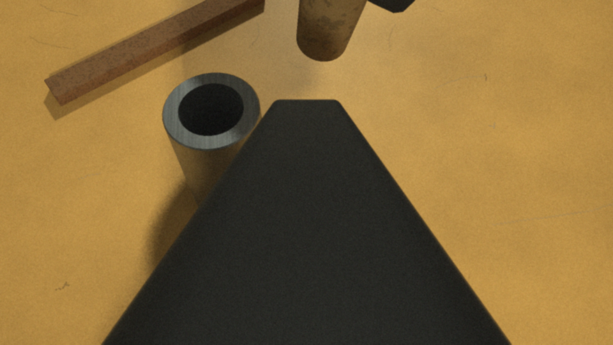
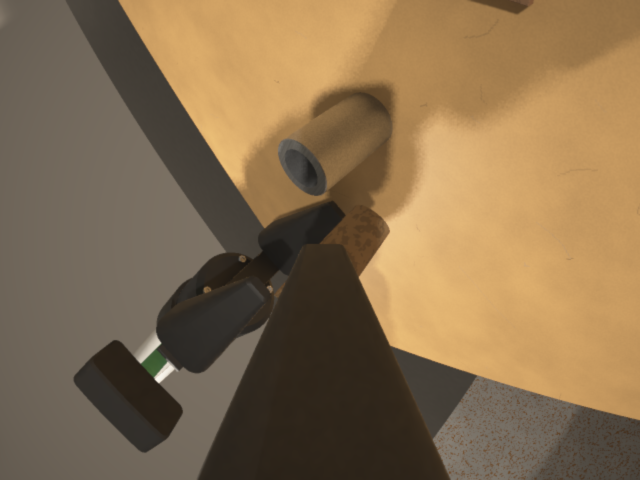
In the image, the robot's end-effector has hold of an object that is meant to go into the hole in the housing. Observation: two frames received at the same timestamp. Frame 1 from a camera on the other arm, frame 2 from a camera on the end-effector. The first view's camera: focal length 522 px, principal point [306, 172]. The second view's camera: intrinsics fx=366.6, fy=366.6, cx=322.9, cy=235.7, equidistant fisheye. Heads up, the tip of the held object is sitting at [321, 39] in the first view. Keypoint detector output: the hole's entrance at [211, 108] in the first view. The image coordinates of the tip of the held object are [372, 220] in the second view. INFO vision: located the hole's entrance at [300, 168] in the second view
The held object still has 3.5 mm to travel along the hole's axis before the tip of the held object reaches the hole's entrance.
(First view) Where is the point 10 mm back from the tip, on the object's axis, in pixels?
[327, 16]
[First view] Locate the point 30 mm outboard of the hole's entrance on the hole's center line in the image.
[187, 21]
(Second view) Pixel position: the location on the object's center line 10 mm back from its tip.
[353, 243]
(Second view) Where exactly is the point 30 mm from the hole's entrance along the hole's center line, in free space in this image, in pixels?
[239, 216]
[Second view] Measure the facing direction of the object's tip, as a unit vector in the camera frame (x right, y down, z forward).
[0.63, -0.74, 0.24]
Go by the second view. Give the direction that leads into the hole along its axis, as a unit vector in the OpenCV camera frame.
[0.67, -0.62, 0.42]
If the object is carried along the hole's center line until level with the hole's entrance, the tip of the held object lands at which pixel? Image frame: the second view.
[378, 213]
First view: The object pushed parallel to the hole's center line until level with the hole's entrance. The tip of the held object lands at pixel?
[321, 48]
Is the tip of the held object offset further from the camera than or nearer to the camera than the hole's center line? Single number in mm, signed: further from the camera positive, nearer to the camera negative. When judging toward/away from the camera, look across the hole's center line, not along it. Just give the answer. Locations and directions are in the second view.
-20.0
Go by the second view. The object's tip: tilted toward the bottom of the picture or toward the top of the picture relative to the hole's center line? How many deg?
8° up
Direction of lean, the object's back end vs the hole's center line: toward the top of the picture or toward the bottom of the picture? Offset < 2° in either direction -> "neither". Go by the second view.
down
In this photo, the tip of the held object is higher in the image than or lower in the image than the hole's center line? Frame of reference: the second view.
lower
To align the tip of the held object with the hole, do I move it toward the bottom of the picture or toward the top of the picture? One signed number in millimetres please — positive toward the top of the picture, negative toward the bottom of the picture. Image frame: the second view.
29.5
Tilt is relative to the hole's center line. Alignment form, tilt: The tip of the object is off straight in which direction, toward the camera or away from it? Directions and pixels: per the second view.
The tip is off straight by 10° toward the camera.
